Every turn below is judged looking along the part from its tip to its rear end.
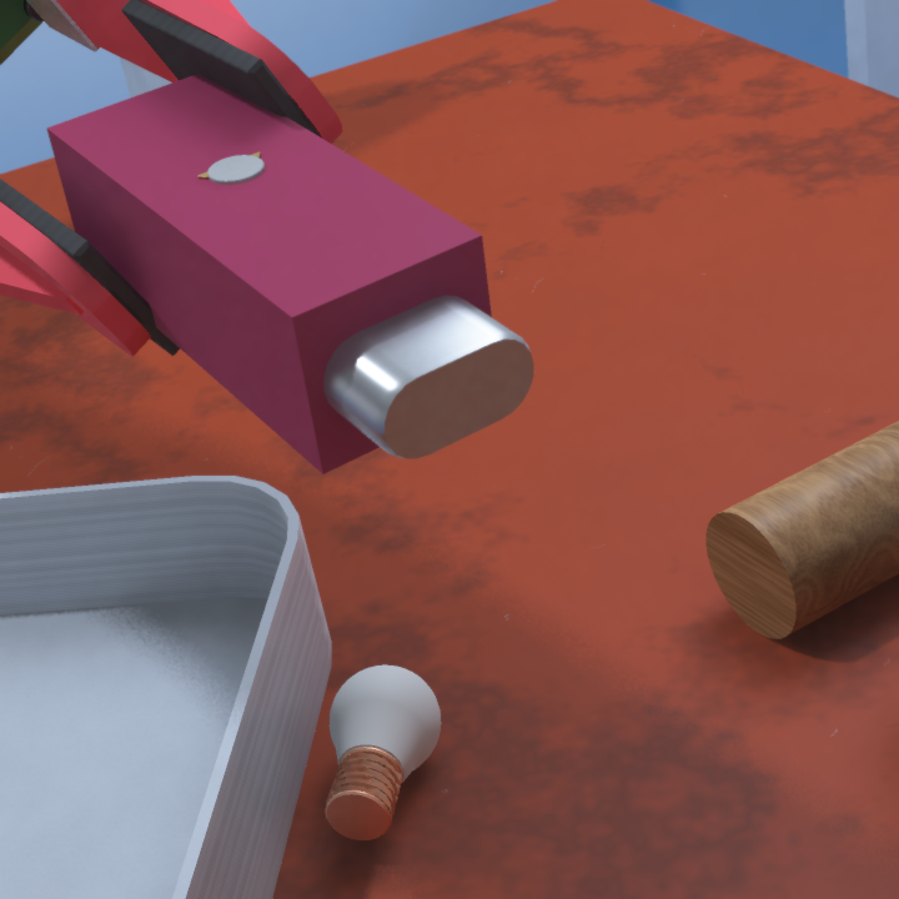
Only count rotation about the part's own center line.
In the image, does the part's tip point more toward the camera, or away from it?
Toward
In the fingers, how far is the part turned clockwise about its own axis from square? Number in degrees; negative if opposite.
26.3
